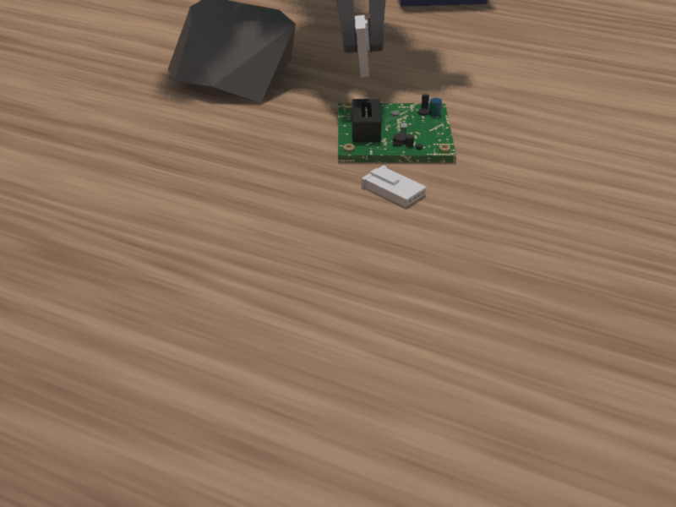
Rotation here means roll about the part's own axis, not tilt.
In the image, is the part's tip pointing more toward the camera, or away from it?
away
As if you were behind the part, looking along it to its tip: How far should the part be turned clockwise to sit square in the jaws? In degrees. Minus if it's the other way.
0.2
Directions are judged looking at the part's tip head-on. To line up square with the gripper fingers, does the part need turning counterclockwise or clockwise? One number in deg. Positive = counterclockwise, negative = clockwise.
0.2
